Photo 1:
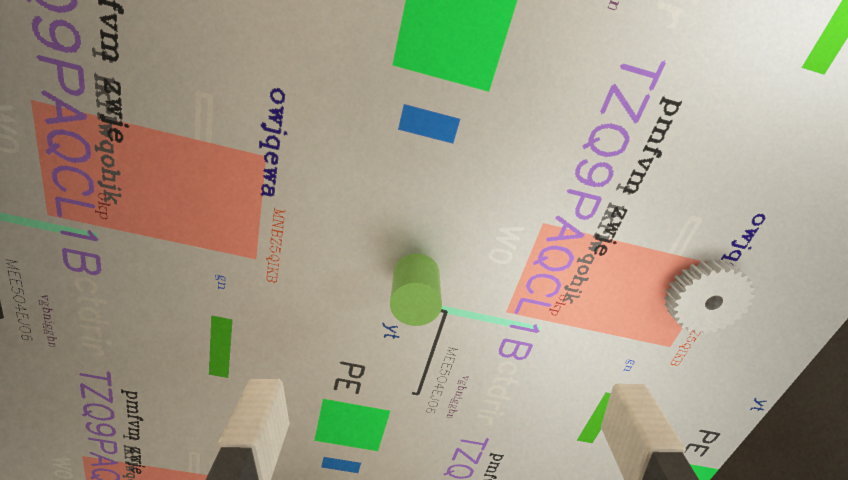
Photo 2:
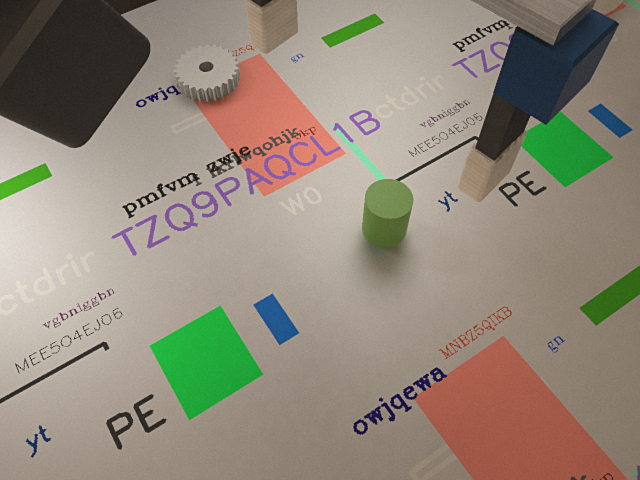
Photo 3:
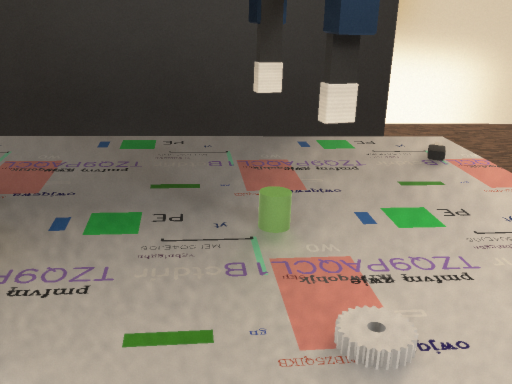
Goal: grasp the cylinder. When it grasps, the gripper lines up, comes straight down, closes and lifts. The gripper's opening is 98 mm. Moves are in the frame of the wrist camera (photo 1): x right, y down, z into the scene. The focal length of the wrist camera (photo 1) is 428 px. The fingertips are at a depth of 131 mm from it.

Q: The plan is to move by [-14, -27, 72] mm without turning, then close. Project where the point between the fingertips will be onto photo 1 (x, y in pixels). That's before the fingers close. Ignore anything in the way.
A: [409, 289]

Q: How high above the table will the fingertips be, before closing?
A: 15 mm

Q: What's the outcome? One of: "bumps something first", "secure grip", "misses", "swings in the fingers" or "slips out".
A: secure grip

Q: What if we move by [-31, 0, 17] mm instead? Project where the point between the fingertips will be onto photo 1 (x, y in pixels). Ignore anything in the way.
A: [353, 385]

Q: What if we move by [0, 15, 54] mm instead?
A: [440, 391]

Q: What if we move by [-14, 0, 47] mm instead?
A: [408, 361]

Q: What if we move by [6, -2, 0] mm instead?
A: [468, 399]
